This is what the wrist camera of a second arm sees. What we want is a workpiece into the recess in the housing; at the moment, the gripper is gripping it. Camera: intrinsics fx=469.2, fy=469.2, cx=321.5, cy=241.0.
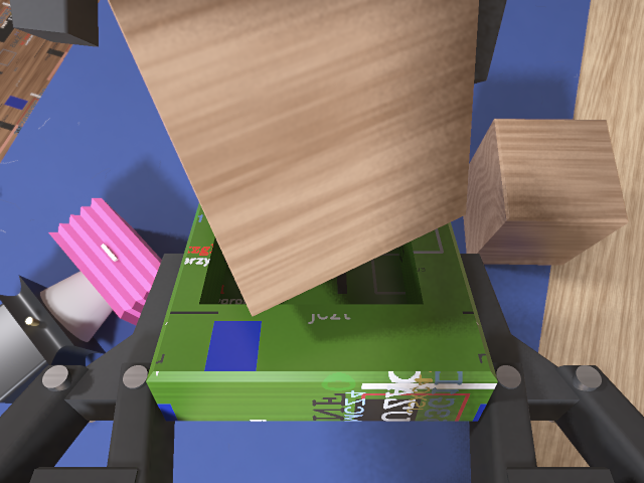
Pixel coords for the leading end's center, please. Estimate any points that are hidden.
(315, 203)

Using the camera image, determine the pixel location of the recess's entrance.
(312, 228)

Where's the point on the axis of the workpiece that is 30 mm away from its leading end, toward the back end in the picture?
(282, 61)

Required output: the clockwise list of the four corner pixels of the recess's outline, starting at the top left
(230, 172), (397, 172), (423, 304), (198, 304)

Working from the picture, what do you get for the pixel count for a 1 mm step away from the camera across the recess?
3.0

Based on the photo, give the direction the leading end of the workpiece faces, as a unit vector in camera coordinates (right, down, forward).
[0.17, 0.70, 0.69]

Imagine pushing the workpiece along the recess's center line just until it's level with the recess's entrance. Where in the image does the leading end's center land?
(315, 239)

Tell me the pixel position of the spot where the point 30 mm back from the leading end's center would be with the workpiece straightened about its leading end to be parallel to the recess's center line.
(313, 58)

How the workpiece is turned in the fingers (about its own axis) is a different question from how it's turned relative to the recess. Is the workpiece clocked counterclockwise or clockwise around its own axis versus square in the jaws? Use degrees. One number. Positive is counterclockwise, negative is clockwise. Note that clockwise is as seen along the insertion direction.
+25.5

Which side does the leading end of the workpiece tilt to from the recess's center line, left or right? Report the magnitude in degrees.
Right, 9.5°

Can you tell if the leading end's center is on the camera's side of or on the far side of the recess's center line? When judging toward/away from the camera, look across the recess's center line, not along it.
Camera's side

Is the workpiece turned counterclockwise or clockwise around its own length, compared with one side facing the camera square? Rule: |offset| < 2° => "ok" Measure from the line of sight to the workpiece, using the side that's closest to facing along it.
Counterclockwise

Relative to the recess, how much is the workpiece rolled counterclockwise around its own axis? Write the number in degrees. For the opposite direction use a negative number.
+25.4
